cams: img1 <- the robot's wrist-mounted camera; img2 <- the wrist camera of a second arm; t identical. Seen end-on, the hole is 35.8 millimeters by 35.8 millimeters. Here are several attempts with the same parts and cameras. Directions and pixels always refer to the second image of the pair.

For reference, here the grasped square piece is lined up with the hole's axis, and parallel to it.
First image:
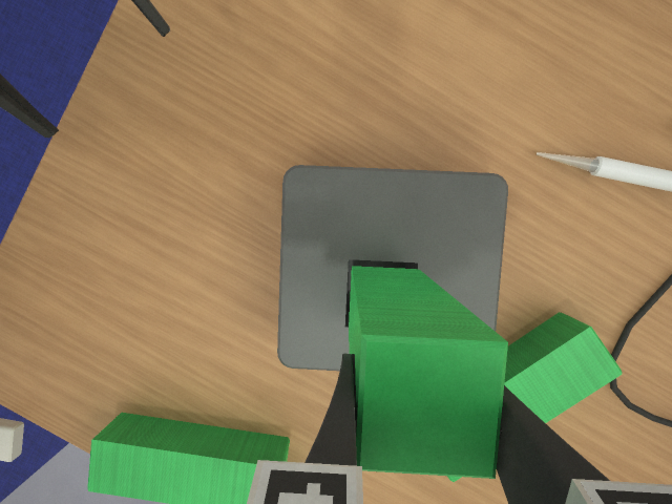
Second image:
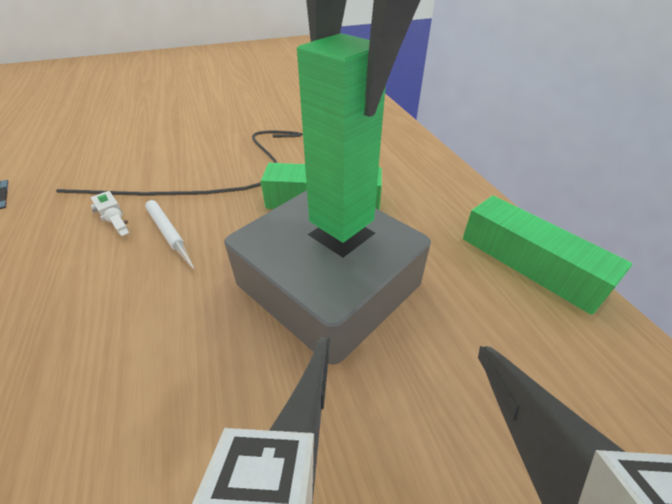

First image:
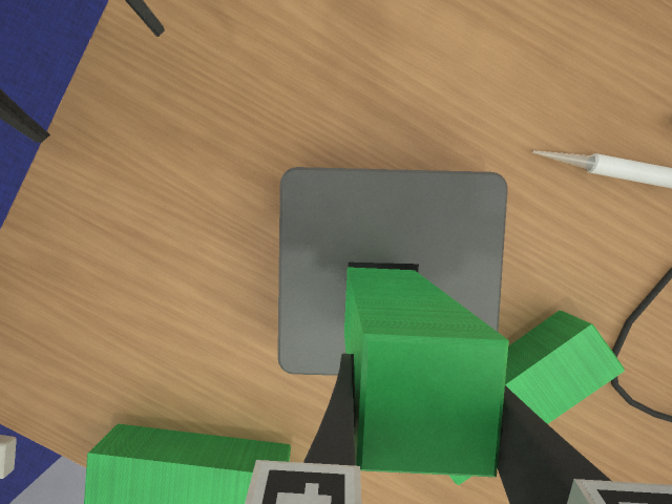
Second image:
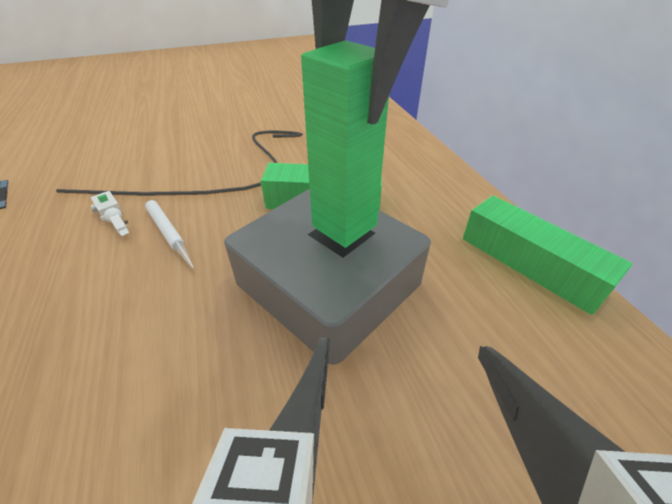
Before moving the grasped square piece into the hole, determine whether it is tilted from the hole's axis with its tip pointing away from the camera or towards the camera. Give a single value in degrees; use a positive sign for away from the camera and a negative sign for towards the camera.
0
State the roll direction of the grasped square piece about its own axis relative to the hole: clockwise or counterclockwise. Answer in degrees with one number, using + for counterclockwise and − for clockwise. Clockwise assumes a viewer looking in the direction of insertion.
-1
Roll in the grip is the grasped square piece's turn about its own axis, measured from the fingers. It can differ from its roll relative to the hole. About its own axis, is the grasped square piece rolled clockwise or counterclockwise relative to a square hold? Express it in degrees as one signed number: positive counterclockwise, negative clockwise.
0
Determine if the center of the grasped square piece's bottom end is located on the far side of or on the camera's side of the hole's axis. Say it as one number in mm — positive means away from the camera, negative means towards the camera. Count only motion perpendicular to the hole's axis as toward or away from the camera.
-1.6
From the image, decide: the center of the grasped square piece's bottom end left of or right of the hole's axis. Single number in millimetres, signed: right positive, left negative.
2.0
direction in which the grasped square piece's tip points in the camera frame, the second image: [0.01, 0.72, 0.69]
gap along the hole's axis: 8.0 mm

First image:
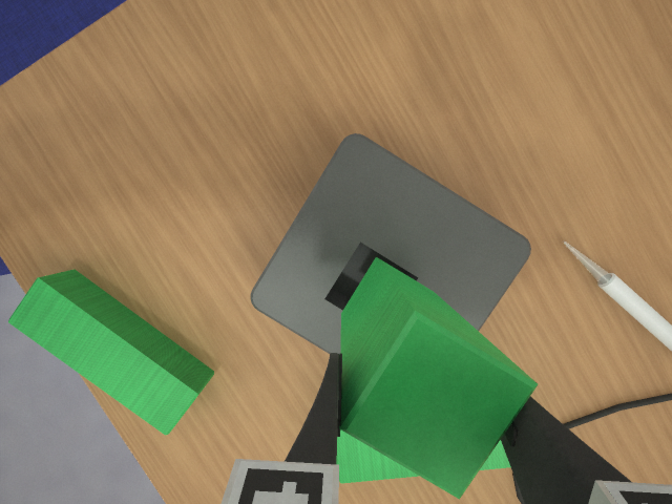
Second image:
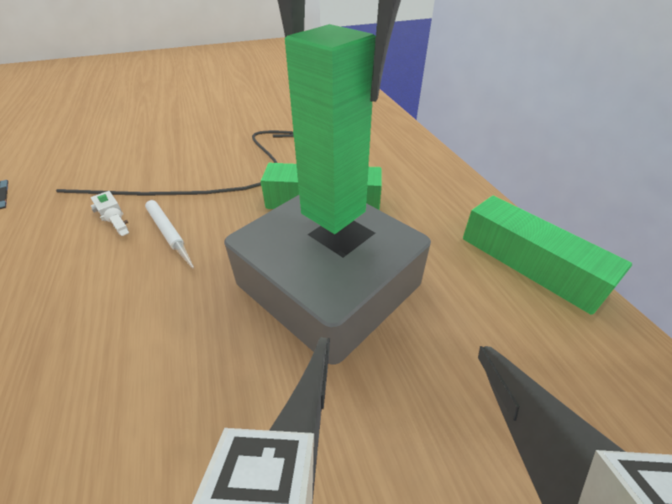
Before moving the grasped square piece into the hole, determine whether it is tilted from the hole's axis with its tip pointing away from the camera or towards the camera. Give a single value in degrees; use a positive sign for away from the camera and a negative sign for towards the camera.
1
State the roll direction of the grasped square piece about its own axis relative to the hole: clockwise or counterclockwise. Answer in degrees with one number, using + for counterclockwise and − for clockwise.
1
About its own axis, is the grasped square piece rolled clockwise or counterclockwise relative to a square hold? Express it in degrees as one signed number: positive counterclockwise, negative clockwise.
-28
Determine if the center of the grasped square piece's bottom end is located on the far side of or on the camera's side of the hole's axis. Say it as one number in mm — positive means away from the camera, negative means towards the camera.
5.1
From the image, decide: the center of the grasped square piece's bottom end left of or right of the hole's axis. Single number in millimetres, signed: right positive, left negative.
-5.9
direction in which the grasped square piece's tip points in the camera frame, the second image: [0.01, 0.71, 0.70]
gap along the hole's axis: 14.4 mm

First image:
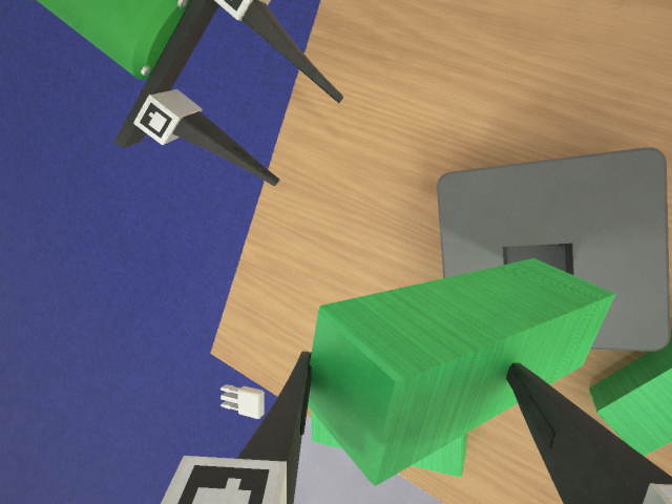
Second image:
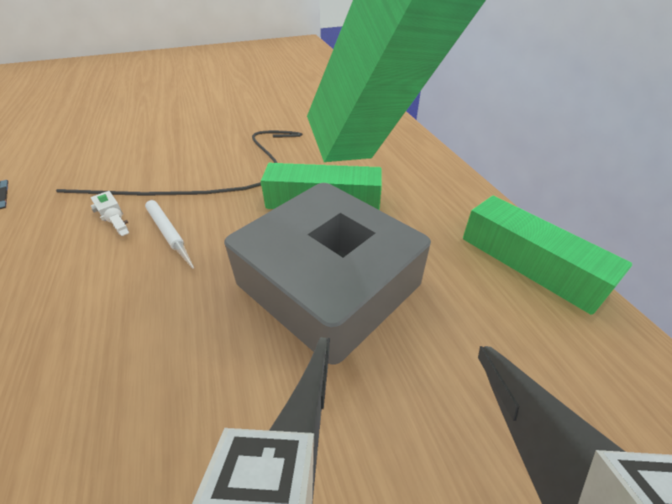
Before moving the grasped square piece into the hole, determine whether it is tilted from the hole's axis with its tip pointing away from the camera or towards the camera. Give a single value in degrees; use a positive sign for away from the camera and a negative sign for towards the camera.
22
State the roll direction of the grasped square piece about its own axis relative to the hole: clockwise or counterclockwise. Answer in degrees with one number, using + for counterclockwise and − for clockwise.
-23
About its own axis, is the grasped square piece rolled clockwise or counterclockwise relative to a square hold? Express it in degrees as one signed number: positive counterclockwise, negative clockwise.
-11
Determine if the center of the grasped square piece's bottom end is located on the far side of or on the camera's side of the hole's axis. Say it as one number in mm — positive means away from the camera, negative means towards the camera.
4.3
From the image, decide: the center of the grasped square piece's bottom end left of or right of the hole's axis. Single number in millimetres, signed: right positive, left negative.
-2.0
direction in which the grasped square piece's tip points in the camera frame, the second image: [-0.35, 0.38, 0.86]
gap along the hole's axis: 72.1 mm

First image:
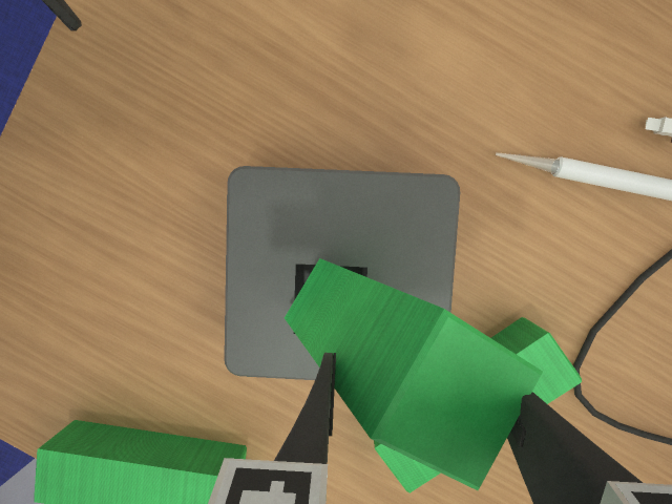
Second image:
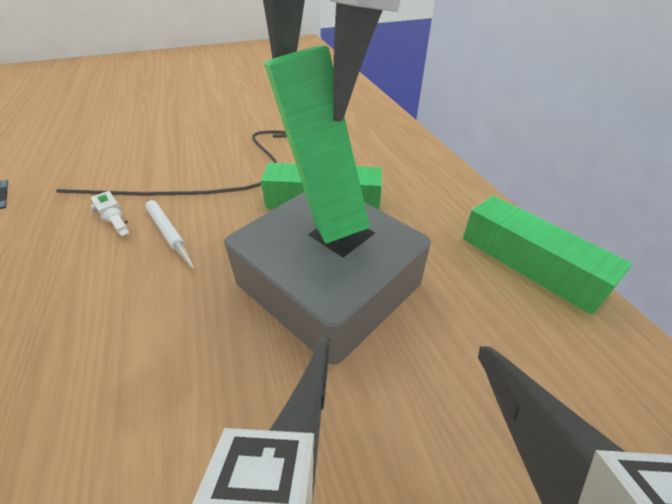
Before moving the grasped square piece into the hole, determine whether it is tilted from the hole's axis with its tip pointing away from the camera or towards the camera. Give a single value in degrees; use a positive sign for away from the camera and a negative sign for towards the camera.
-11
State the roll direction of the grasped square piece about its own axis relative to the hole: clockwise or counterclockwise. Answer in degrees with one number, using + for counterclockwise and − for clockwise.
-30
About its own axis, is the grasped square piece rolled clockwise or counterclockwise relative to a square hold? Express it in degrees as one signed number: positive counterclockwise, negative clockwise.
-29
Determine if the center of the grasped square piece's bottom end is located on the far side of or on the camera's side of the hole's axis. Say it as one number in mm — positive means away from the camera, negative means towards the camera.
0.0
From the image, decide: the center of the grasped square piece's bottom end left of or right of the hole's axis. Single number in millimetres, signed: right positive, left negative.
0.0
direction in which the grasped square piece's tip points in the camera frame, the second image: [0.24, 0.82, 0.52]
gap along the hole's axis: 6.6 mm

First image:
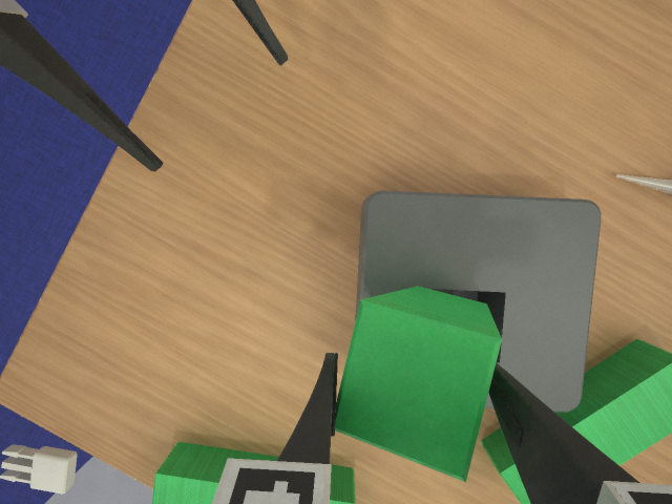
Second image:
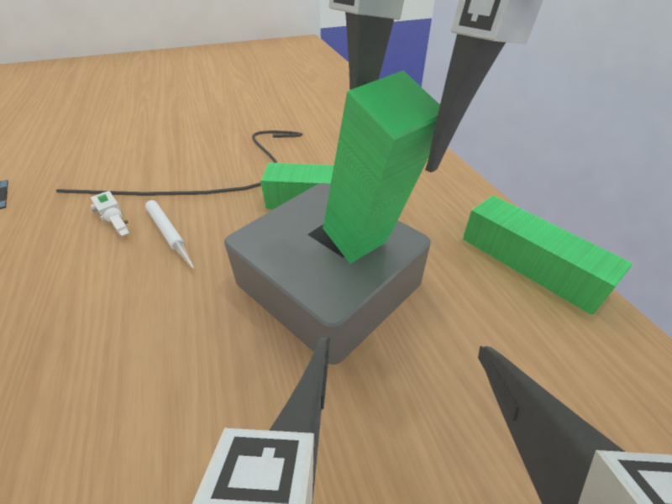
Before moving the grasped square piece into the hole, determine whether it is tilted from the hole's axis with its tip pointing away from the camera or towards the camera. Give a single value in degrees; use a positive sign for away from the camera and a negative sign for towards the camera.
17
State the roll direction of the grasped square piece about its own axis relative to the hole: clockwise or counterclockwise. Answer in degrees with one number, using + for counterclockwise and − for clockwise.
-10
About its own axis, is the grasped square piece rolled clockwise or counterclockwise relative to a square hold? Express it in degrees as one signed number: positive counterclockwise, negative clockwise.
-11
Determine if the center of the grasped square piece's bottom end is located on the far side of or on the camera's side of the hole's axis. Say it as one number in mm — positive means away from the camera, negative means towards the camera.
-8.7
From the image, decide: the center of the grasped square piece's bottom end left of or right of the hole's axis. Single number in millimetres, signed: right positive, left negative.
9.4
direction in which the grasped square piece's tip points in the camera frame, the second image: [-0.13, 0.48, 0.87]
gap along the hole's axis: 6.0 mm
